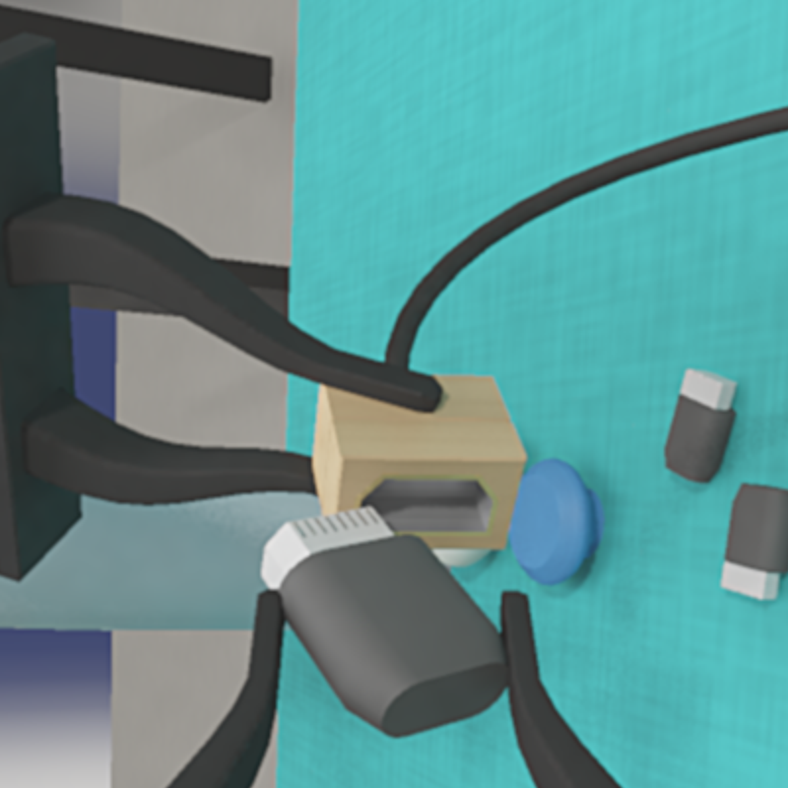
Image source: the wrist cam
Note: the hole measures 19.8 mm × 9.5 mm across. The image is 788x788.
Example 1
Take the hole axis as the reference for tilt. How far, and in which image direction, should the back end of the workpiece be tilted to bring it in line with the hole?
19.1° to the left
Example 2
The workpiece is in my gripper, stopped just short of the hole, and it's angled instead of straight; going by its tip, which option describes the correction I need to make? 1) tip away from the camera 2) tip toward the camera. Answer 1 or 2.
1
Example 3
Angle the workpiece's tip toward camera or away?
away
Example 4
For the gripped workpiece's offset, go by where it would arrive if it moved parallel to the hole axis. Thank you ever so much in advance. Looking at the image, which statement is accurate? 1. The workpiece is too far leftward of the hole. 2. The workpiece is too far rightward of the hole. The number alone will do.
1
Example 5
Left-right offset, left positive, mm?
15.5 mm
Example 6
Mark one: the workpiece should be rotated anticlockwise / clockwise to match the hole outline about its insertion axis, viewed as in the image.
anticlockwise
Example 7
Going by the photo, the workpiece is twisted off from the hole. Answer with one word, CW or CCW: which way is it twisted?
CW
